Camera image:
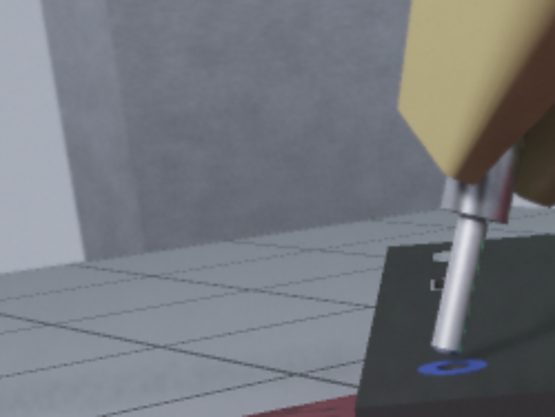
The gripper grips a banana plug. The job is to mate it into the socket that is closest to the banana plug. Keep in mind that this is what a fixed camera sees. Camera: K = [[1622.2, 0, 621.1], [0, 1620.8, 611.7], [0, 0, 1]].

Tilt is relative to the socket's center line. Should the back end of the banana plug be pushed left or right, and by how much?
Left, 18°

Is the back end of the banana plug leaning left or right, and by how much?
Right, 18°

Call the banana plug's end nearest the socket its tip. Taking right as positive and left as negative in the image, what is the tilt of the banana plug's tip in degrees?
-18°

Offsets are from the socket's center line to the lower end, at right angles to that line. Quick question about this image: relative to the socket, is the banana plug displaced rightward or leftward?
It's displaced leftward.

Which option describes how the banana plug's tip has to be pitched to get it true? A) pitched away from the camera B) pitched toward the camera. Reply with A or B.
A
